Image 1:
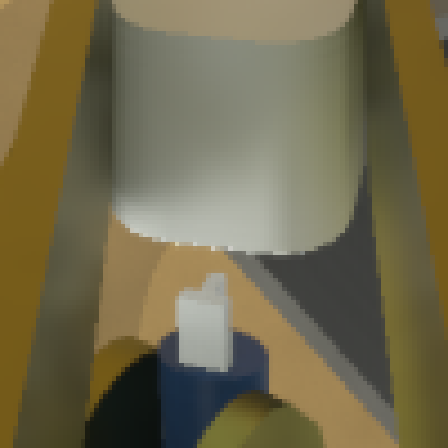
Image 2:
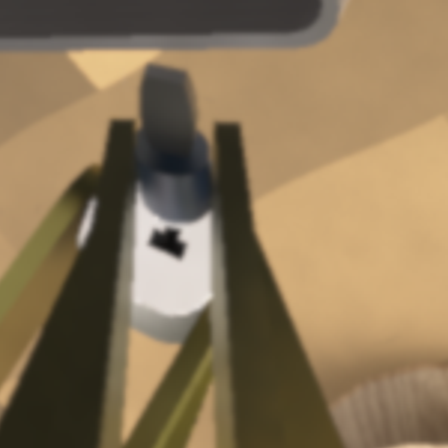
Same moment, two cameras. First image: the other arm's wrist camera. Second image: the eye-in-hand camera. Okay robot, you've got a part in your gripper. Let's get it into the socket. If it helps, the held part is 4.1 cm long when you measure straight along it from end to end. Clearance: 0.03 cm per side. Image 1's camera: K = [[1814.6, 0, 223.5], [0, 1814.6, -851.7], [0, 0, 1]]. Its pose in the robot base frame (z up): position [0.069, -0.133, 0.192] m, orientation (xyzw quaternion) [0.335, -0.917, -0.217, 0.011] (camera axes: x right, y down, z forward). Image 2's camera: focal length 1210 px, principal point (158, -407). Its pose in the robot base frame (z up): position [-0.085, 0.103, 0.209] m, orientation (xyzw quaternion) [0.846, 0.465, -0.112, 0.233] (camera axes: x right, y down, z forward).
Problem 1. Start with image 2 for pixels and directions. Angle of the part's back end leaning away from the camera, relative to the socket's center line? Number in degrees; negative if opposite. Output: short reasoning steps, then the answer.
If it were straight, the part would be seen about 17° from end-on
It's seen about 19° from end-on
Its back end leans 19 - 17 = 2° away from the camera, so its tip points towards the camera
Final answer: 2
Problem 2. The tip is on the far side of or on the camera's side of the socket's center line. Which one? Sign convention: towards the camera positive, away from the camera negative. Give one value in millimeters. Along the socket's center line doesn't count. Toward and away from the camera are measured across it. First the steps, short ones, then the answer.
Image 2: tip at (177, 211), socket at (171, 234)
Image 1: tip at (209, 287), socket at (215, 181)
Let g be the gap along the axis, d the offset away from image 2's camera, and s the offset to the right in image 2
s ≈ 0.7 mm
In image 2 it looks 2.6 mm out along the axis: 0.27 g + 0.96 d - 0.01 s = 2.6
In image 1 it looks 7.6 mm out along the axis: 0.88 g - 0.4 d - 0.26 s = 7.6
Solving: g = 8.9 mm, d = 0.2 mm
Final answer: -0.2
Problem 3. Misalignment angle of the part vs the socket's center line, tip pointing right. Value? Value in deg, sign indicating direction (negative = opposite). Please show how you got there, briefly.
Tip at (177, 211)
30 mm back along its center line: (168, 114)
If it were straight, that would be at (179, 125)
The difference has a component of 10.7 px left
At about 8.93 px/mm, that's 10.7 / 8.93 = 1.2 mm
Its back end leans asin(1.2 / 30) = 2° that way, so its tip points right
Final answer: 2
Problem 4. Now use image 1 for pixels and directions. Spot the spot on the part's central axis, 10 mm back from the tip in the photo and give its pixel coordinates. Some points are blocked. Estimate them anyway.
(215, 410)
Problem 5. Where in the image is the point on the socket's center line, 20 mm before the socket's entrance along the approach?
(214, 429)
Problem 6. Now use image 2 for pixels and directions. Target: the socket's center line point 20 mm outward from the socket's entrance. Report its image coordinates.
(172, 184)
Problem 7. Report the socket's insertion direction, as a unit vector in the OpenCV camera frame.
[0.00, 0.69, 0.72]
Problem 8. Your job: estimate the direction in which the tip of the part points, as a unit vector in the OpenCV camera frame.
[0.04, 0.72, 0.69]
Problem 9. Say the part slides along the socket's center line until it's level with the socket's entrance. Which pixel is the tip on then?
(176, 232)
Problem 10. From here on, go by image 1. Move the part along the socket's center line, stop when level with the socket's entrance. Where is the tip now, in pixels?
(209, 177)
